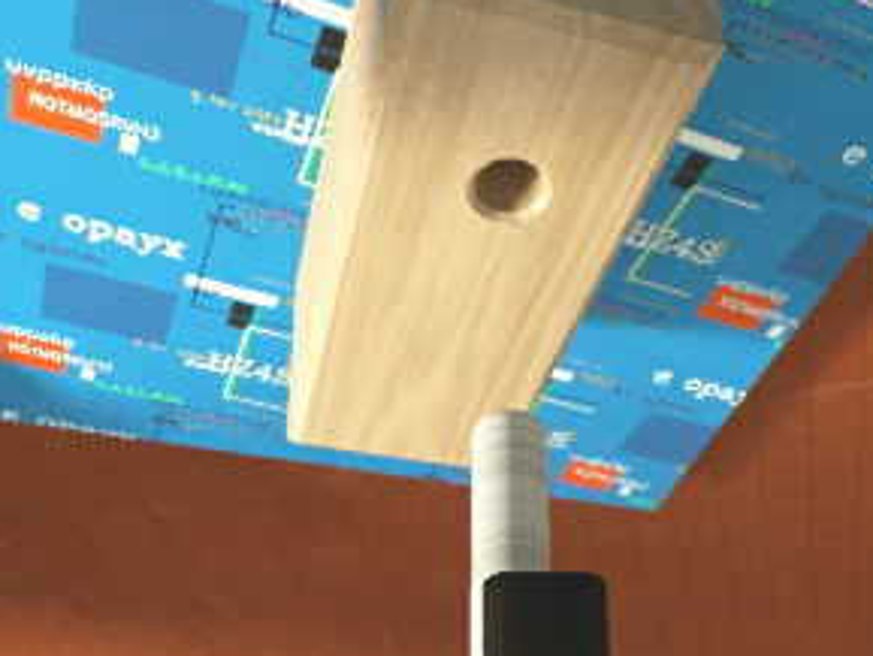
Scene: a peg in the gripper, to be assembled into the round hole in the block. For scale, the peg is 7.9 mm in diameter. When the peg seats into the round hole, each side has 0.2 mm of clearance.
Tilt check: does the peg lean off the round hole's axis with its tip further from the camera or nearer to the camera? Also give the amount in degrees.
nearer, 0.1°
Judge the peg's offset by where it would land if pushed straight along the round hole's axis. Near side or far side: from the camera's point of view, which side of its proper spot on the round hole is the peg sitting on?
Far side
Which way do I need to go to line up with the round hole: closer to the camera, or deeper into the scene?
Closer to the camera.
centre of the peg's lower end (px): (510,426)
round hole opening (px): (508,191)
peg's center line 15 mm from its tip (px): (511,546)
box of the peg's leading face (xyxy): [482, 409, 538, 442]
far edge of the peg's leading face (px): (511,442)
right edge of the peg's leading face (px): (538,425)
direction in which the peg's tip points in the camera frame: [0.00, -0.90, 0.43]
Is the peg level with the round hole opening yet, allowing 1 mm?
no
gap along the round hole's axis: 31.4 mm
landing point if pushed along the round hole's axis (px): (501,210)
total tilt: 1.5°
